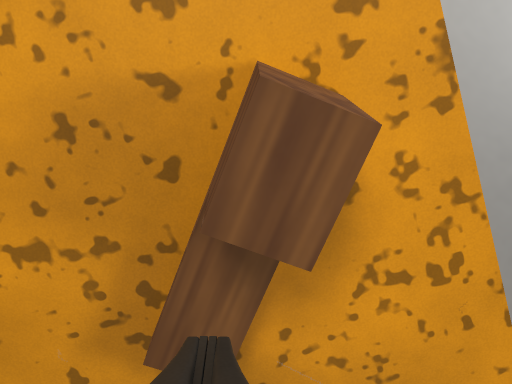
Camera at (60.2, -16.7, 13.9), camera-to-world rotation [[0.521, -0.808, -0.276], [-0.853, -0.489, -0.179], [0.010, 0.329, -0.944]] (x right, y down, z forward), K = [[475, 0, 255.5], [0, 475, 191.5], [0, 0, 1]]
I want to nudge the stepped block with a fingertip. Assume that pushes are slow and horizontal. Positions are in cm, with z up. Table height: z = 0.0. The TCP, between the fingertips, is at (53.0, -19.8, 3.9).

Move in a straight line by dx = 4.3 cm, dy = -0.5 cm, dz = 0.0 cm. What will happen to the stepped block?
It slides, and turns counterclockwise by about 15° (seen from above).

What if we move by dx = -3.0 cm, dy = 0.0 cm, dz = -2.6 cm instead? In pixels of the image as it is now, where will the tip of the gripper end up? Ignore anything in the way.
(169, 366)

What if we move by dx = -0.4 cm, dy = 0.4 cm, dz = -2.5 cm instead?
(199, 301)

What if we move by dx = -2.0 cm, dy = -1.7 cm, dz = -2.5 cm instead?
(231, 368)

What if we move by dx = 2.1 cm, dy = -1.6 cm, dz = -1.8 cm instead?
(301, 282)

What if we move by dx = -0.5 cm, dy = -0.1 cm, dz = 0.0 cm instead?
(202, 367)
